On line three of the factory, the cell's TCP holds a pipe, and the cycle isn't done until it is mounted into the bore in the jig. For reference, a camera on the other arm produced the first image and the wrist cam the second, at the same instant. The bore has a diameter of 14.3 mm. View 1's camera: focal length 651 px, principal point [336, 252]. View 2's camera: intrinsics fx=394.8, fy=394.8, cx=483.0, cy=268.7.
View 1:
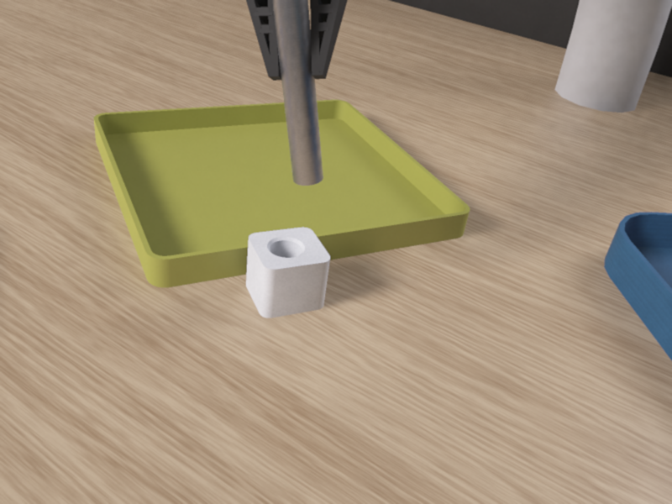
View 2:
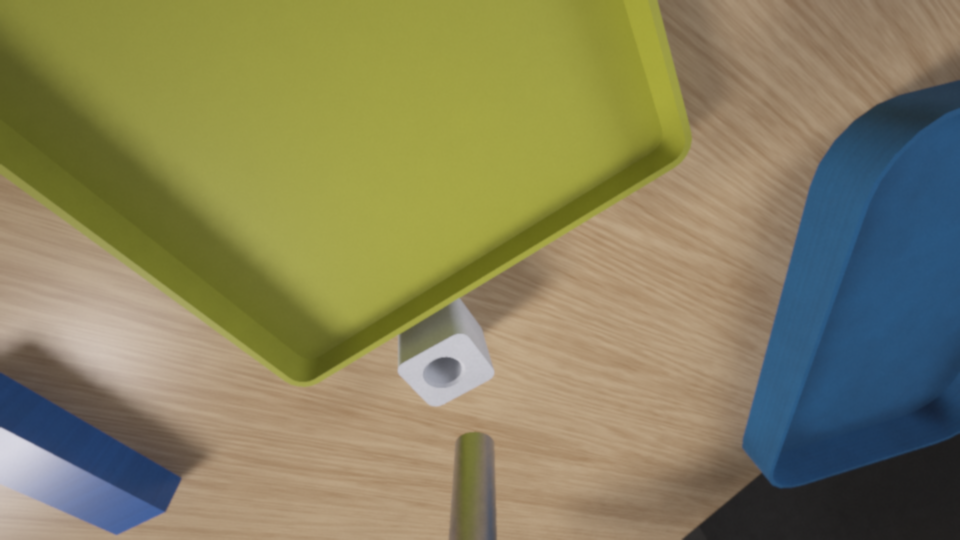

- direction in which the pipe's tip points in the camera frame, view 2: [0.00, -0.51, 0.86]
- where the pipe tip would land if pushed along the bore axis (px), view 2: [460, 368]
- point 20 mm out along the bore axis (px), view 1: [289, 207]
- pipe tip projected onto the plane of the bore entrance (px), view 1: [300, 247]
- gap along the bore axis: 34.2 mm
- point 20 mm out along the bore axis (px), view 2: [450, 414]
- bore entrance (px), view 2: [444, 372]
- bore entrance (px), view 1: [286, 247]
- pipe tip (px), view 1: [308, 178]
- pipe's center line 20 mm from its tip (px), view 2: [473, 509]
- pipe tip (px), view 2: [474, 444]
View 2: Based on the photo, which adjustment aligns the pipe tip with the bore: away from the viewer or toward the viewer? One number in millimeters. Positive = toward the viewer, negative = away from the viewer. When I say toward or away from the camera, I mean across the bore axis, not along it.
-0.8
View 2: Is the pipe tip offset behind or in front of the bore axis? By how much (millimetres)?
in front, 0.8 mm
